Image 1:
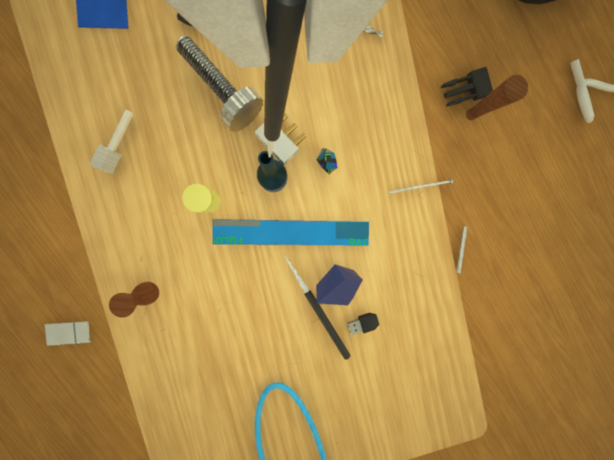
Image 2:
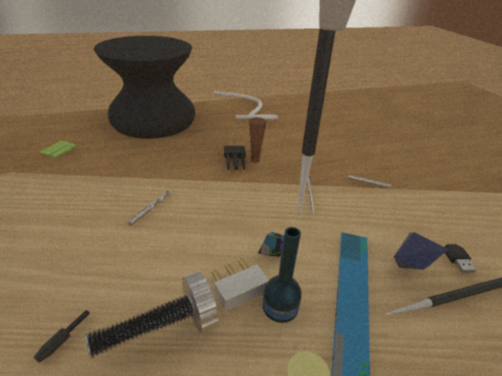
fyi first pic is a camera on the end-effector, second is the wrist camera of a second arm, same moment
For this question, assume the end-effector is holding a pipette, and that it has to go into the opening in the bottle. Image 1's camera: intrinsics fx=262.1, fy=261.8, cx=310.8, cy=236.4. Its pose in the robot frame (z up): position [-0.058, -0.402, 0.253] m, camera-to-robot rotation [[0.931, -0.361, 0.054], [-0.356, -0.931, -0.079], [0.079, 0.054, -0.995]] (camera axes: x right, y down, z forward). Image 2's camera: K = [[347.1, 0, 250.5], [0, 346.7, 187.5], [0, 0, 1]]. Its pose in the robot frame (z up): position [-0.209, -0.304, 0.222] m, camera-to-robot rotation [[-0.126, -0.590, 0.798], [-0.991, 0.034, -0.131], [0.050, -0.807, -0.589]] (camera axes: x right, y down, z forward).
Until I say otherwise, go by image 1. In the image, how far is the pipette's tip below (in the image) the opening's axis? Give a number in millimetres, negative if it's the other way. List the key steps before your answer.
Leading end at (269, 156), opening at (265, 158)
Gap along the axis ≈ 11.7 mm
Pushed straight in, it lands at (270, 160)
Its miss has a component of 2.3 px down in the image
Scale that way ≈ 1.53 px/mm
Offset = 2.3 / 1.53 = 1.5 mm
Final answer: 1.5
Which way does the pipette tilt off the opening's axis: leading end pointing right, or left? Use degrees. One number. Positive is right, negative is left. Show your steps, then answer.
Leading end at (269, 156)
50 mm back along its center line: (272, 126)
If it were straight, that would be at (260, 127)
The difference has a component of 12.6 px right
At about 2.35 px/mm, that's 12.6 / 2.35 = 5.4 mm
Its top leans asin(5.4 / 50) = 6° that way, so its leading end points left
Final answer: -6
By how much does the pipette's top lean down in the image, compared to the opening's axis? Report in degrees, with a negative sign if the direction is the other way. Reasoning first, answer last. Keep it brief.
Leading end at (269, 156)
50 mm back along its center line: (272, 126)
If it were straight, that would be at (260, 127)
The difference has a component of 1.7 px up in the image
At about 2.37 px/mm, that's 1.7 / 2.37 = 0.7 mm
Its top leans asin(0.7 / 50) = 1° that way, so its leading end points down in the image
Final answer: -1
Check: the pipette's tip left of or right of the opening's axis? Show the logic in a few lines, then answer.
Leading end at (269, 156), opening at (265, 158)
Gap along the axis ≈ 11.7 mm
Pushed straight in, it lands at (270, 160)
Its miss has a component of 5.4 px right
Scale that way ≈ 1.52 px/mm
Offset = 5.4 / 1.52 = 3.6 mm
Final answer: Right
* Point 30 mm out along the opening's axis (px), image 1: (260, 145)
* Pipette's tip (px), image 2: (298, 214)
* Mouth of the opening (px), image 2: (292, 232)
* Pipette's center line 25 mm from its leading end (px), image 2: (304, 178)
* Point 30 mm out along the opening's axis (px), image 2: (299, 193)
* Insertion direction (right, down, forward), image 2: [-0.05, 0.81, 0.59]
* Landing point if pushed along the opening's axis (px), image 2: (295, 229)
